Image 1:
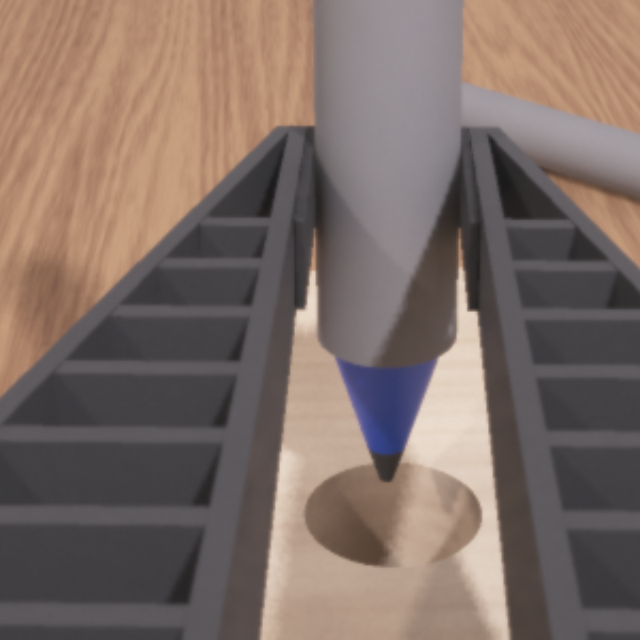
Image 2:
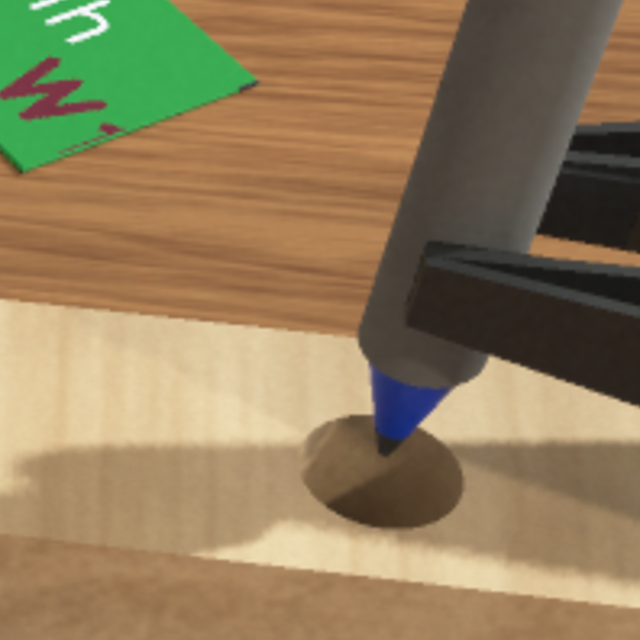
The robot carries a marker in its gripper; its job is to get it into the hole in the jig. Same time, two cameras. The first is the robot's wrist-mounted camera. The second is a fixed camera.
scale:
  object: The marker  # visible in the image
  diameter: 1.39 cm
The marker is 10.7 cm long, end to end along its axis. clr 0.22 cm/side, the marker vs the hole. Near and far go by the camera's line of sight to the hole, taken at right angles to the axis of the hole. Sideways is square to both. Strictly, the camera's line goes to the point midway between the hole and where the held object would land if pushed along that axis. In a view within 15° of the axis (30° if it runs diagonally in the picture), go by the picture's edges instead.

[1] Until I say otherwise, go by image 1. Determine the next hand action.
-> It's lined up and straight, so push it straight in.
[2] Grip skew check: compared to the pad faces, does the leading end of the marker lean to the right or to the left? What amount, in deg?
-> 0°
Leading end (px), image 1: [386, 478]
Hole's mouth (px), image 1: [393, 512]
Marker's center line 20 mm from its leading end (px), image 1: [387, 302]
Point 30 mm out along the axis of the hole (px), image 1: [394, 246]
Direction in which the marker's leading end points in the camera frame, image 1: [0.00, 0.95, 0.31]
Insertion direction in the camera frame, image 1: [0.00, 0.95, 0.32]
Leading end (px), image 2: [384, 452]
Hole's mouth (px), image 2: [380, 471]
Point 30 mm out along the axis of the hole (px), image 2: [450, 274]
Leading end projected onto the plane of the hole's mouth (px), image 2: [376, 474]
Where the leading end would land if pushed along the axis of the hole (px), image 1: [386, 509]
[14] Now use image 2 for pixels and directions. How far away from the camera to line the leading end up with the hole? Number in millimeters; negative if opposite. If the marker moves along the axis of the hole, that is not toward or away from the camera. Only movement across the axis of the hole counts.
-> +0.8
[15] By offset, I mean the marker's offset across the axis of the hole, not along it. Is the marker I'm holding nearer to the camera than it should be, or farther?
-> It's nearer than it should be.
